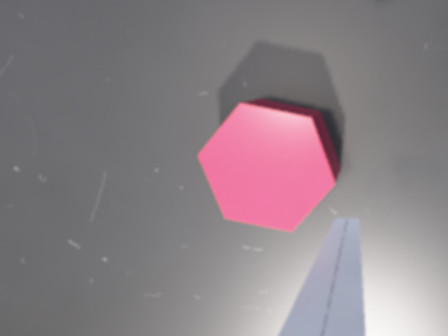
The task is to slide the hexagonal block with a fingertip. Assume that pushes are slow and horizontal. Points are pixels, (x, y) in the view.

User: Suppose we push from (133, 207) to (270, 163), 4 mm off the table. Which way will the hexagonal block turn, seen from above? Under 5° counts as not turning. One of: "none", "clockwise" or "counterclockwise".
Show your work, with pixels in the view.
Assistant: In the view, it goes mostly right.
The center of mass is at (274, 163). Projected to the push's height, it's at (278, 159).
The push's line passes through the center of mass.
Pushing right, through the center of mass, slides it with almost no turn.
Answer: none
